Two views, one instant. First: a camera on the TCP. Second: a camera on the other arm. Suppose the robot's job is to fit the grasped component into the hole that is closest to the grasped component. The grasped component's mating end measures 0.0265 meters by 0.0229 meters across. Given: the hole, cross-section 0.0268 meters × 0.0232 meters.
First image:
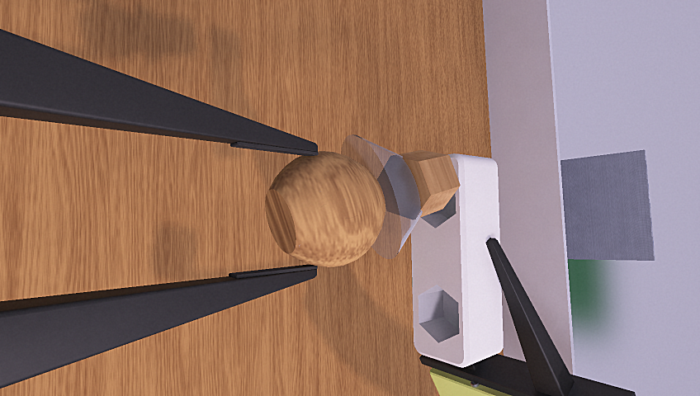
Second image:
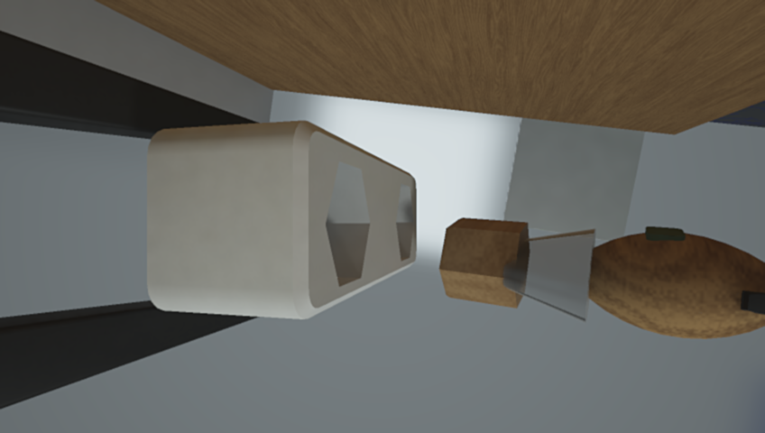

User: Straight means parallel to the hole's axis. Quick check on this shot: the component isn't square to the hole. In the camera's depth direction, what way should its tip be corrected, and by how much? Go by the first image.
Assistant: Toward the camera, 5°
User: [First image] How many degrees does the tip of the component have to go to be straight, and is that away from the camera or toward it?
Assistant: 5°, toward the camera
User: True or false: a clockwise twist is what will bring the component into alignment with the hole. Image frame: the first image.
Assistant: True
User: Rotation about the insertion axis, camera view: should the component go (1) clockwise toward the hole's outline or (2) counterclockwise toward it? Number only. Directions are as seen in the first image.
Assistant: 1
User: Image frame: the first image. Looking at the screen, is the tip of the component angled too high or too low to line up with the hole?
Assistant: Too high
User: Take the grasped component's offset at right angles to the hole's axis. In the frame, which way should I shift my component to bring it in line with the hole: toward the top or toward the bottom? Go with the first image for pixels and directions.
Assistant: bottom
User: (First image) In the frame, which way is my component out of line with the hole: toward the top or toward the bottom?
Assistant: top
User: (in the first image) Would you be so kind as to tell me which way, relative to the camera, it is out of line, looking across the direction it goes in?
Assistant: Toward the camera
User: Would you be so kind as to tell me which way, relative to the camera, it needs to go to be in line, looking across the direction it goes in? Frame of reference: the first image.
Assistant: Away from the camera
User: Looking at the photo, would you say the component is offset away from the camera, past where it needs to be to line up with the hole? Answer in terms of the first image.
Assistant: No
